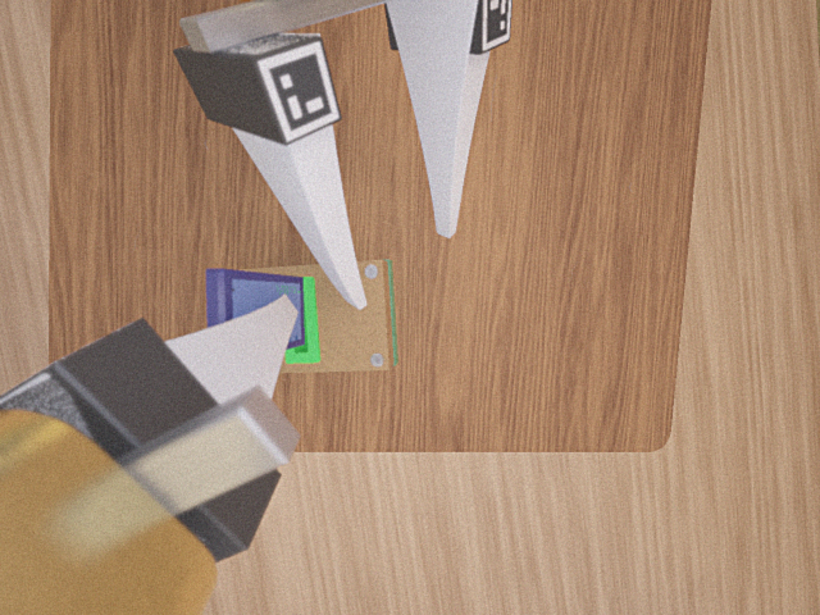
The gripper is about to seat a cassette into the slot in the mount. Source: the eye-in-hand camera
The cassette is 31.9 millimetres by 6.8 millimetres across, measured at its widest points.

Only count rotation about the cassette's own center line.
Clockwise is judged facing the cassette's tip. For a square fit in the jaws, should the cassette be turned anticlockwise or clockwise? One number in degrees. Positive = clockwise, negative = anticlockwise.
+27
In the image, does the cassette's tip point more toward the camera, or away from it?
Away
